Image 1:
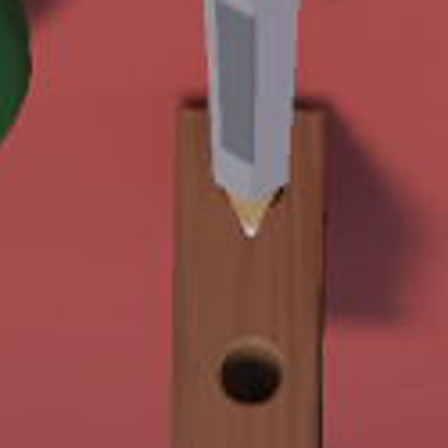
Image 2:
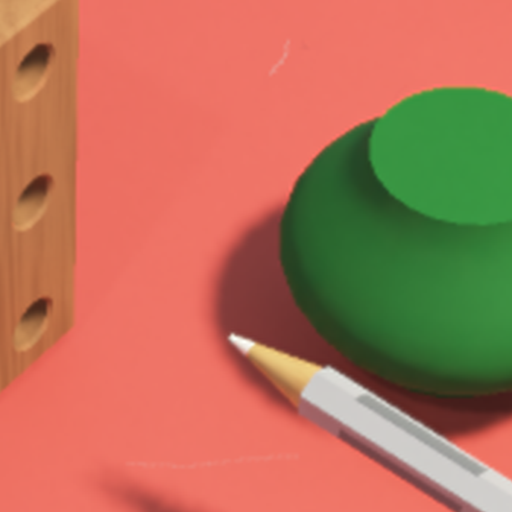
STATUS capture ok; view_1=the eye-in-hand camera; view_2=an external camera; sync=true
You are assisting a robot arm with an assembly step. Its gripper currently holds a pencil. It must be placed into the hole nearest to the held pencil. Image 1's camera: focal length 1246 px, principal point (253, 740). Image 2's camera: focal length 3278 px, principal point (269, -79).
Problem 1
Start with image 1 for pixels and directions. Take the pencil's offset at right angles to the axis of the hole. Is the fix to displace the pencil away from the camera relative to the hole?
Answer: No
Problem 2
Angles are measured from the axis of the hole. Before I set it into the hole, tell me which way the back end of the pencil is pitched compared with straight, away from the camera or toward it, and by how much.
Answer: Away from the camera by 2°
